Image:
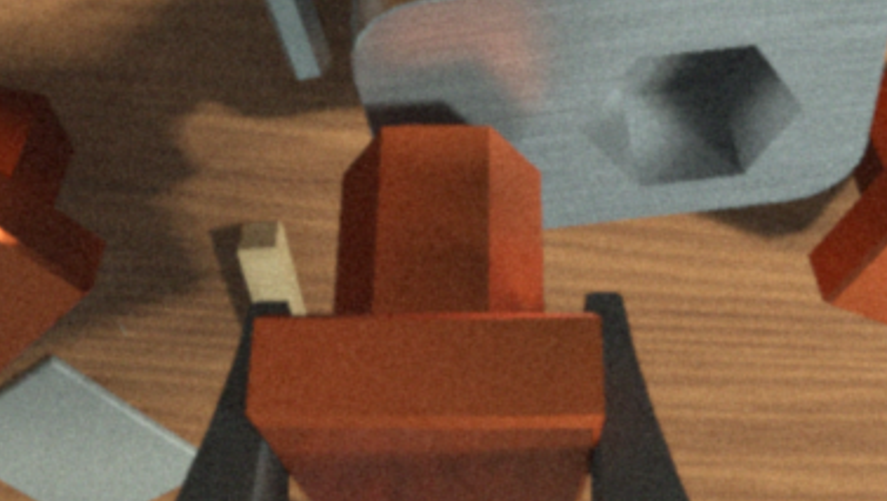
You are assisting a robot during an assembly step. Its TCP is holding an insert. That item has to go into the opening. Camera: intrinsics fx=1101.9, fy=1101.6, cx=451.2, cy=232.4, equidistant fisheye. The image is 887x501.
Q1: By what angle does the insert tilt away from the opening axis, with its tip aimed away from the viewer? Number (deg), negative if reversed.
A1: -8
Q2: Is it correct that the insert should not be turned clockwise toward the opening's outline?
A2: Yes
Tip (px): [441, 172]
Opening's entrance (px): [694, 120]
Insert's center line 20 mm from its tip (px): [437, 315]
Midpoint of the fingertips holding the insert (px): [436, 304]
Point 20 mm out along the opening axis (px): [722, 243]
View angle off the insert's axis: 60°
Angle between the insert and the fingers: 8°
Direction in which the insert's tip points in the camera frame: [0.02, -0.89, 0.46]
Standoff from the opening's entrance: 4.1 mm
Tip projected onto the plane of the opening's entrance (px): [440, 148]
